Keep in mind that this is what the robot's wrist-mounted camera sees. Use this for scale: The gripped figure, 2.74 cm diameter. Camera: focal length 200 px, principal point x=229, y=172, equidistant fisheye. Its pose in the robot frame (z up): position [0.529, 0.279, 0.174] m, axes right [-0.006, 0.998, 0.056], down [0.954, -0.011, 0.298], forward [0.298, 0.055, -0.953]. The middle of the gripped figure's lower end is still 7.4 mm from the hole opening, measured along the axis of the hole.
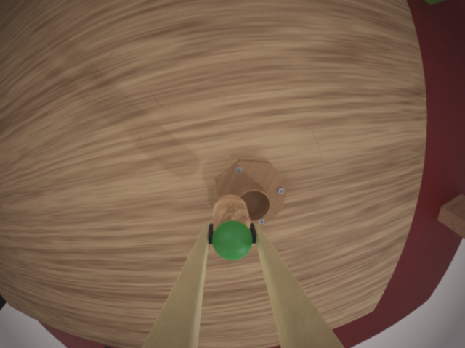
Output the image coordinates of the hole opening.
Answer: x=253, y=206
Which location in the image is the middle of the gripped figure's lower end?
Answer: x=230, y=210
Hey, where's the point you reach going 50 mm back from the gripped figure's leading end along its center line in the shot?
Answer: x=232, y=243
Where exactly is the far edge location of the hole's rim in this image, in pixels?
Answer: x=256, y=220
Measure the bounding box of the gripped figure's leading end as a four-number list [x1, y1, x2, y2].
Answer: [214, 195, 246, 224]
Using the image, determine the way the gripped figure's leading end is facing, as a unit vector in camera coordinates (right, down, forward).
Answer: [-0.03, -0.22, 0.98]
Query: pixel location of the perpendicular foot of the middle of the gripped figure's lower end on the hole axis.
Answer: x=254, y=210
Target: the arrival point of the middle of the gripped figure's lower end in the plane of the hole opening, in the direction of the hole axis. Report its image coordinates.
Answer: x=229, y=206
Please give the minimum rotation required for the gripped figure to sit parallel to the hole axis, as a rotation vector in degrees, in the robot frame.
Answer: [-2, 5, 0]
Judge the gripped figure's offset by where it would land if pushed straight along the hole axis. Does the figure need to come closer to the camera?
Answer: No.
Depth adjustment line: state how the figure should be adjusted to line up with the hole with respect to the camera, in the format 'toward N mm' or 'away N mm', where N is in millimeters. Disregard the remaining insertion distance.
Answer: away 6 mm
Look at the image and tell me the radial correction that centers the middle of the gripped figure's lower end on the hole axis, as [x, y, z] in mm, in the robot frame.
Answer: [0.8, 20.2, 0.0]
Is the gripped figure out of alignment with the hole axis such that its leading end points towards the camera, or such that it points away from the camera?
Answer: Away
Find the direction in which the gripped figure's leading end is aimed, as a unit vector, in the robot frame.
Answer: [0.08, 0.03, -1.00]
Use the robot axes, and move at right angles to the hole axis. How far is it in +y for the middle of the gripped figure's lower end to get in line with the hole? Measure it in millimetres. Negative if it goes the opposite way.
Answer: 20
